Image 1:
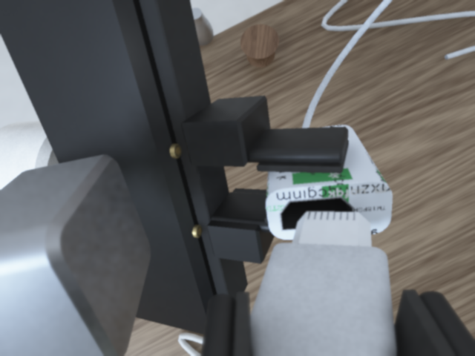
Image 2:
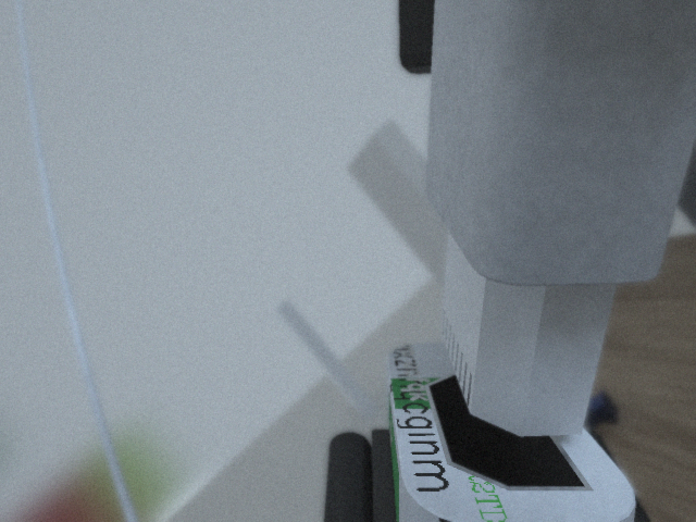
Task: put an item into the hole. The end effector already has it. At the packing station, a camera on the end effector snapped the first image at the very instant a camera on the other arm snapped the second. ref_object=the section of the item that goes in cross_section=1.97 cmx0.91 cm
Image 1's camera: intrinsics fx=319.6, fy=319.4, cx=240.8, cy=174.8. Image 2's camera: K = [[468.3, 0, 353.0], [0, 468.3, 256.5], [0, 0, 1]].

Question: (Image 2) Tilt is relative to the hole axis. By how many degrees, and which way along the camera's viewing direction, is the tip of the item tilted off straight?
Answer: 12° away from the camera
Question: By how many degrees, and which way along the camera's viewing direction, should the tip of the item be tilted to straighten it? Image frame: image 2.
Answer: 12° toward the camera
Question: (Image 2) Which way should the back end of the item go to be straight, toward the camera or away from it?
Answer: Away from the camera, by 12°.
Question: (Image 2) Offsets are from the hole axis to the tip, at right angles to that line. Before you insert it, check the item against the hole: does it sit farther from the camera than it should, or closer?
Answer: Farther
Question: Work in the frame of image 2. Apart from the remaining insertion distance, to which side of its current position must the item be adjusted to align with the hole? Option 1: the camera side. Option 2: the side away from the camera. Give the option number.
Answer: 1
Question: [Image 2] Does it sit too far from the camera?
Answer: Yes.
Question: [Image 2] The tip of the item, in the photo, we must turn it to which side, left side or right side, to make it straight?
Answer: right
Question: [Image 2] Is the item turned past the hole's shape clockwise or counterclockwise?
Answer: counterclockwise
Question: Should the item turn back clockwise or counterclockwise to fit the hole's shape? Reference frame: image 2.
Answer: clockwise
